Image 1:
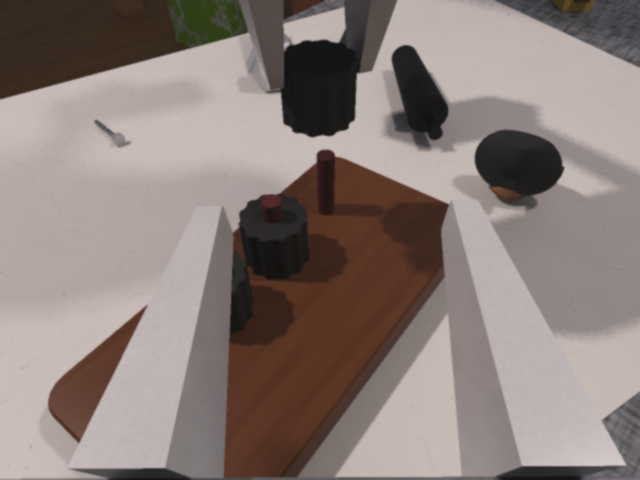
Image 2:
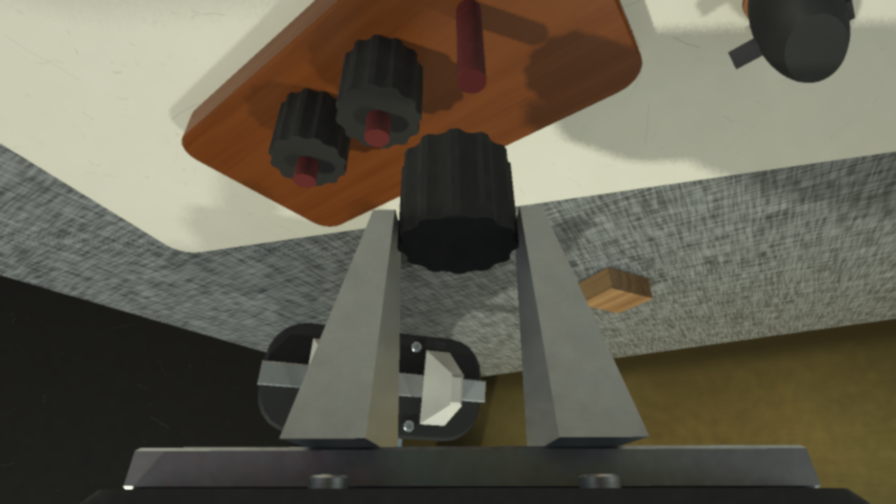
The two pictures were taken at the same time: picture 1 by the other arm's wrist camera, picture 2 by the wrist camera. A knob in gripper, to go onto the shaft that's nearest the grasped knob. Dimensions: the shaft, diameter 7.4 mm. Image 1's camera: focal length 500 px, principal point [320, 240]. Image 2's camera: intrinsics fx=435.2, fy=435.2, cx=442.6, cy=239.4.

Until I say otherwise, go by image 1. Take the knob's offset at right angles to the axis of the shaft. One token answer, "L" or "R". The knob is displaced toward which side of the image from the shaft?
L
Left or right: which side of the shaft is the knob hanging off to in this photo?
left
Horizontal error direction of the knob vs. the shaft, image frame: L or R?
L
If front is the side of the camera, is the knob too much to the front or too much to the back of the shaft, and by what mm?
Too much to the front, 7.3 mm.
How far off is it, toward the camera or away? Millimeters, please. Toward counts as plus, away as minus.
+7.3 mm
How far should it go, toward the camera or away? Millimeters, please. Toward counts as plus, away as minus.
-7.3 mm
